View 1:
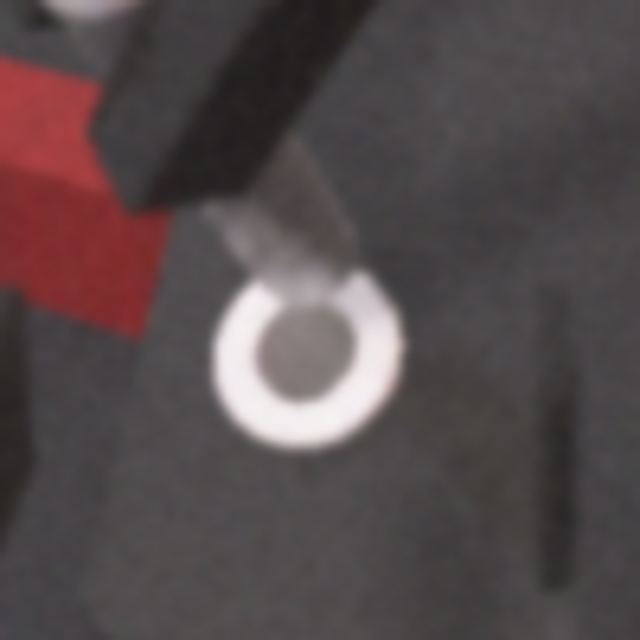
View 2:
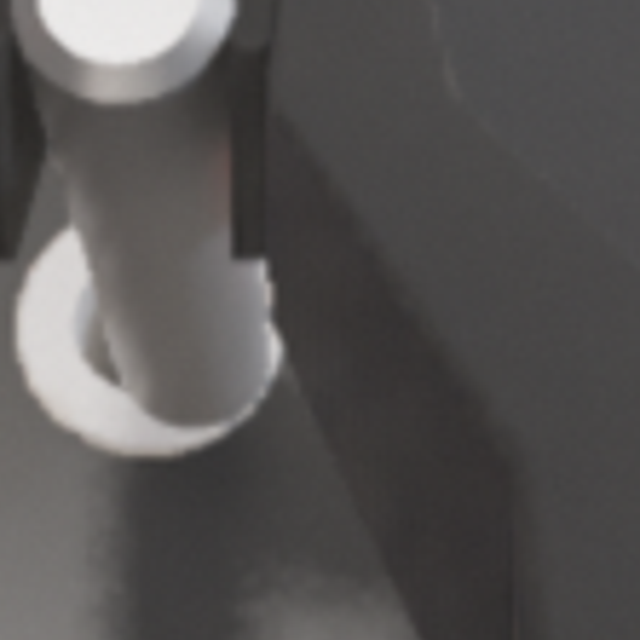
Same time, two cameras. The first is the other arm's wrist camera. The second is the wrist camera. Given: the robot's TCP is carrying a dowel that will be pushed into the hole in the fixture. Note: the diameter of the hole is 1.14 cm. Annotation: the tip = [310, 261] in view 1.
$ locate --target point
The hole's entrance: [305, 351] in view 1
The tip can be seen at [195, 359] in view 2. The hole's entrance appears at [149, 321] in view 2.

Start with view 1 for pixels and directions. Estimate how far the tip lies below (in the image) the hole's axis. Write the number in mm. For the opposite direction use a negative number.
-6.5
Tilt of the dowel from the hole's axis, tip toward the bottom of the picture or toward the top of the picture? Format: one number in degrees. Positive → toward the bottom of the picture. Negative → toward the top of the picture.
2
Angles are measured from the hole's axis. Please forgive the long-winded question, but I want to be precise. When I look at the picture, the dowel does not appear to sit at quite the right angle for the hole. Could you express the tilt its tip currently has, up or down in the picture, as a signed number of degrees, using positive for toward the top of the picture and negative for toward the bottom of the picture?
-2°
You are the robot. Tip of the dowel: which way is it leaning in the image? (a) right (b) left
b
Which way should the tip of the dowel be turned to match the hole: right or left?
Right
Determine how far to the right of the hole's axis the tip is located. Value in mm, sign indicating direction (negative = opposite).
3.2
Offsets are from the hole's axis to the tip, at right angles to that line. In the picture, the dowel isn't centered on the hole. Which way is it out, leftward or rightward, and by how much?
Rightward, 3.2 mm
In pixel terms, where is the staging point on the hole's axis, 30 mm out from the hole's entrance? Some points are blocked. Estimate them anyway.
[204, 257]
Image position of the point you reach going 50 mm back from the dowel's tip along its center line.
[161, 45]
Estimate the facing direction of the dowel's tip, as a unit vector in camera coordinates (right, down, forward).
[0.19, 0.32, 0.93]
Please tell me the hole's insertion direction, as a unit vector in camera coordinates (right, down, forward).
[0.25, 0.28, 0.93]
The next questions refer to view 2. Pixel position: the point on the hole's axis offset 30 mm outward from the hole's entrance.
[117, 159]
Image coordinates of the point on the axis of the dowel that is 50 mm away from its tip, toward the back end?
[145, 115]
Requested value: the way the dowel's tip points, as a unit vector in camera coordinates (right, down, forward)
[0.00, 0.36, 0.93]
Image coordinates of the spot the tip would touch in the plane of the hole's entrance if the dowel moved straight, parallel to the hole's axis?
[201, 399]
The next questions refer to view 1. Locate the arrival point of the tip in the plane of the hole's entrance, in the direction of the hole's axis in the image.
[336, 288]
